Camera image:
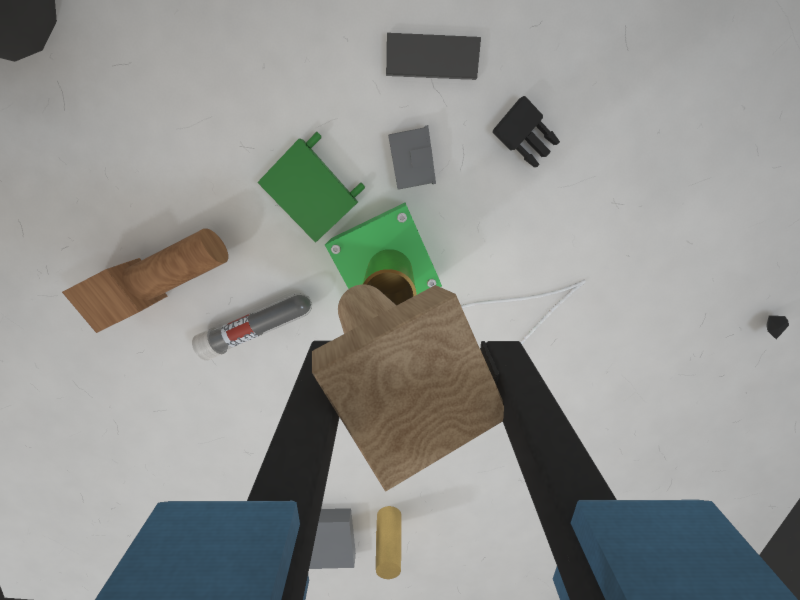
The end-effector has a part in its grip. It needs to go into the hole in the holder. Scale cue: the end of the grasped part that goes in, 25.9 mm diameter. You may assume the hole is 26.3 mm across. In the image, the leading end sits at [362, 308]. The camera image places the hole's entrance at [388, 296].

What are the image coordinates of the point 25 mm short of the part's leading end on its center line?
[369, 319]
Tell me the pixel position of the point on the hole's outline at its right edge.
[412, 300]
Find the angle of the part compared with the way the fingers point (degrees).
18
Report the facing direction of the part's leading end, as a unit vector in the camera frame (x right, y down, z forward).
[-0.23, -0.20, 0.95]
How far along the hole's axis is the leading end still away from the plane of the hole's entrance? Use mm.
3 mm
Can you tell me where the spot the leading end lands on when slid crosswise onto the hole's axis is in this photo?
[388, 298]
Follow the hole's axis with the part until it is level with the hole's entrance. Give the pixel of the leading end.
[363, 306]
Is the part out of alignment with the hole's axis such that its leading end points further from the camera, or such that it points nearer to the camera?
Further
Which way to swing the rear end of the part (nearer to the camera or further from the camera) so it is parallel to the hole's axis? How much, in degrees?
11 degrees further
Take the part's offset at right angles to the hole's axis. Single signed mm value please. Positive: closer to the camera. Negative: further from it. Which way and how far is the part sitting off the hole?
-8
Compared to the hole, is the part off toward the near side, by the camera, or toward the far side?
Toward the far side, 8 mm.
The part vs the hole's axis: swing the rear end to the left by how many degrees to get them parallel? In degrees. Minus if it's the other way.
11
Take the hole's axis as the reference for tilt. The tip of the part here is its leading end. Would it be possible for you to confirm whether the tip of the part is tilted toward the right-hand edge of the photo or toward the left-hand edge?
It is tilted toward the left-hand edge.
